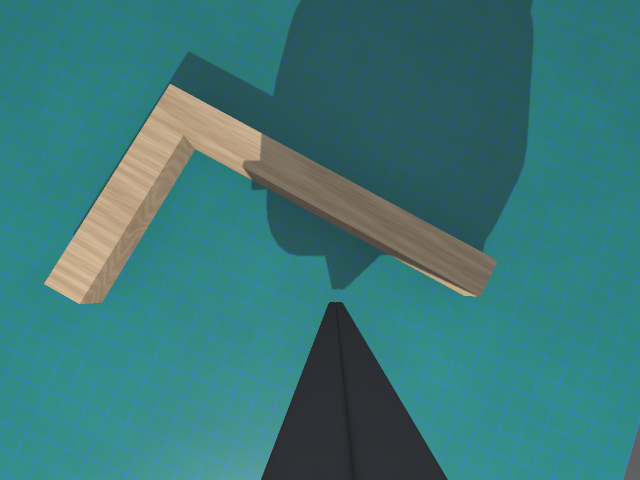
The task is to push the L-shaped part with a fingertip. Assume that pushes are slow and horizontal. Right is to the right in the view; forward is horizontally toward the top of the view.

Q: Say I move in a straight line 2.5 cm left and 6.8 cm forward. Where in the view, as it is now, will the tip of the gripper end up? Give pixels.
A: [279, 156]

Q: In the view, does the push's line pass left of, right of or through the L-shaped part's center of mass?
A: Right of it

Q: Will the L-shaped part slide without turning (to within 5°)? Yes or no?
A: No

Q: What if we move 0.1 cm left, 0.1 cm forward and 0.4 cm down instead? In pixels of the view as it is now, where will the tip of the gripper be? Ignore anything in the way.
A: [332, 303]
